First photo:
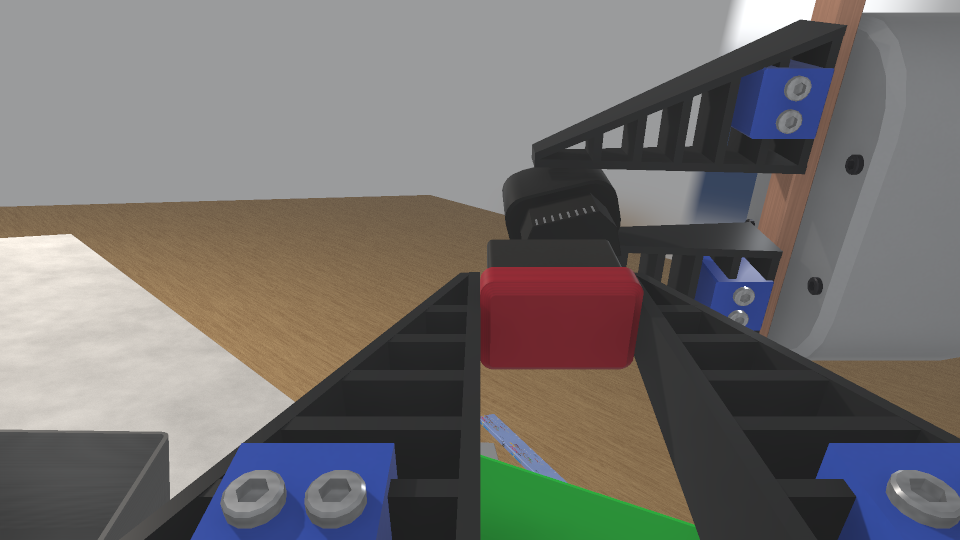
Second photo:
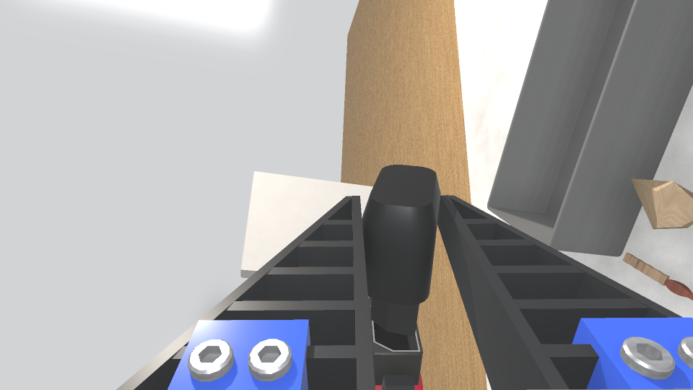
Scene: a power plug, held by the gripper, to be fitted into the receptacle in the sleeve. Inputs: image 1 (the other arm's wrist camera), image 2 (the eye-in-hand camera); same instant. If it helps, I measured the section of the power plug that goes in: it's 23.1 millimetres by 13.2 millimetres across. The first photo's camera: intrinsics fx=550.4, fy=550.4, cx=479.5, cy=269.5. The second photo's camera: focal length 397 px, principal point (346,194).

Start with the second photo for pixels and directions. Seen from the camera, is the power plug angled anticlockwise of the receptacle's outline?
No
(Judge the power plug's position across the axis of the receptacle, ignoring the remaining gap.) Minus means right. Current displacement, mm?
-0.8 mm
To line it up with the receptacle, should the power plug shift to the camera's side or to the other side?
the other side
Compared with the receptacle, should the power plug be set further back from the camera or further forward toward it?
Further back
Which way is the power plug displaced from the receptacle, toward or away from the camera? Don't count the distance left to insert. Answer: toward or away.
toward
